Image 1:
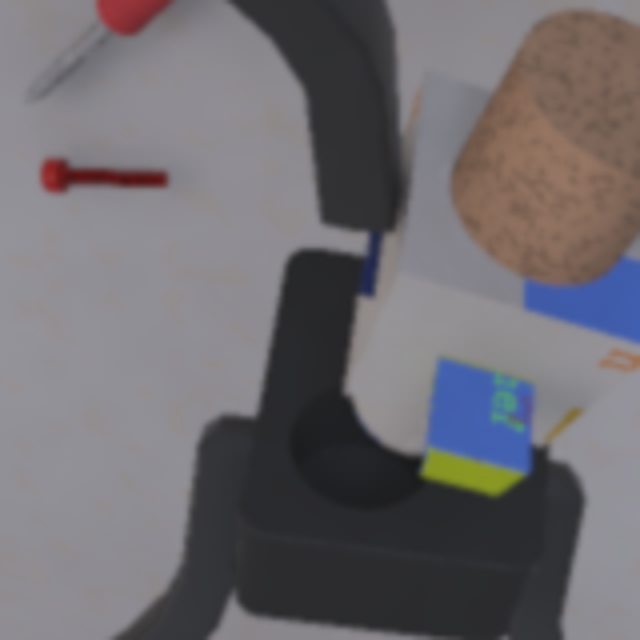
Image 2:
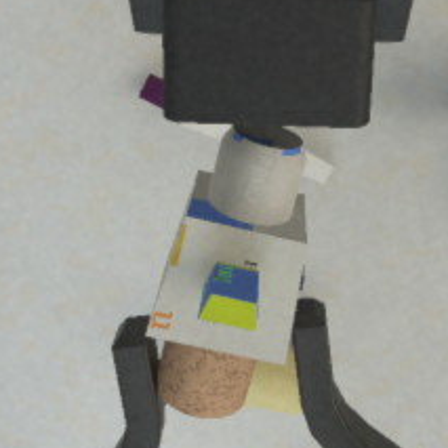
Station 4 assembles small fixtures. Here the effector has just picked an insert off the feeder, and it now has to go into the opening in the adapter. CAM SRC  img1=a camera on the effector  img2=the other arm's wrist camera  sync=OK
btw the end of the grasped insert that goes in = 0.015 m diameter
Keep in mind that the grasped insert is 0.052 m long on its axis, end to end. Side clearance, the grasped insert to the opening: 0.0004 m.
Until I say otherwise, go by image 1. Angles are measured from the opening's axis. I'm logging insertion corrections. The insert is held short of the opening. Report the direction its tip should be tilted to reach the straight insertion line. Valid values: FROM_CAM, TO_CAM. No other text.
FROM_CAM
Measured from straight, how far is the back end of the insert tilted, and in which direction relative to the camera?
2°, away from the camera
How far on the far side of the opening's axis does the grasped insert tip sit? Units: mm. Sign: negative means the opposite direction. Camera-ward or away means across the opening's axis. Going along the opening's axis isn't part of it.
2
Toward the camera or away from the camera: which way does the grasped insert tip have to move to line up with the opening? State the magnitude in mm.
Toward, 2 mm
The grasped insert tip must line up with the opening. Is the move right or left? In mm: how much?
Left, 4 mm
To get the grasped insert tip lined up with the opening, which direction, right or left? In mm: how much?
Left, 4 mm
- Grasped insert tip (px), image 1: [410, 403]
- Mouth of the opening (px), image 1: [364, 444]
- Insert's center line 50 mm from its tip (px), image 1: [609, 101]
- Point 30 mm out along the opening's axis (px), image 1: [395, 279]
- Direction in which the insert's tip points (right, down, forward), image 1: [-0.43, 0.51, 0.75]
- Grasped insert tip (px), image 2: [268, 134]
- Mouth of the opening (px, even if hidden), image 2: [293, 103]
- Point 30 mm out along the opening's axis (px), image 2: [286, 267]
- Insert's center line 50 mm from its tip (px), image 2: [202, 380]
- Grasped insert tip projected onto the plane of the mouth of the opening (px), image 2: [269, 99]
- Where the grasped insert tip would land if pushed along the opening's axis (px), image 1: [403, 434]
